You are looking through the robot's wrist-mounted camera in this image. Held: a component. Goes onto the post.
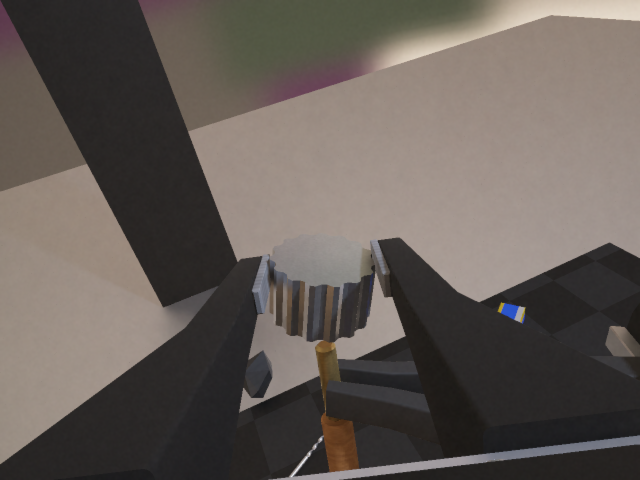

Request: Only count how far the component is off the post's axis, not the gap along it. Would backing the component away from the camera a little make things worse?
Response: No

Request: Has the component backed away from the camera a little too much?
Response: No

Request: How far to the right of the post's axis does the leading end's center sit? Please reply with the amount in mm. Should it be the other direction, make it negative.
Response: 0

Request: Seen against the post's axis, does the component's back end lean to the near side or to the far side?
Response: near side

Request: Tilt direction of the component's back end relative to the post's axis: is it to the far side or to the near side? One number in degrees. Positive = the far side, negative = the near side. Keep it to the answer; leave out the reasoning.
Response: -11

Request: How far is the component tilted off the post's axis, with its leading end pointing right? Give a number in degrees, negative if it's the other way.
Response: -11

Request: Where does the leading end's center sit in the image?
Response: (319, 309)

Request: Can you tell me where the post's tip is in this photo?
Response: (324, 343)

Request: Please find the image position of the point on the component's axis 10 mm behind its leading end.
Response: (321, 282)

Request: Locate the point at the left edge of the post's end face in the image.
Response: (317, 345)

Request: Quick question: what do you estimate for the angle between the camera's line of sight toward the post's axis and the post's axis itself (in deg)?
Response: 59

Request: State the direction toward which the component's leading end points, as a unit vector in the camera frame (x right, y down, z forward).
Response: [-0.06, 0.88, 0.47]

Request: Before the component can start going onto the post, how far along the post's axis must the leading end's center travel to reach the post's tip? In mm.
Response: 14 mm

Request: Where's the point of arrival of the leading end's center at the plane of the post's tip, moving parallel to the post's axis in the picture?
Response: (325, 347)
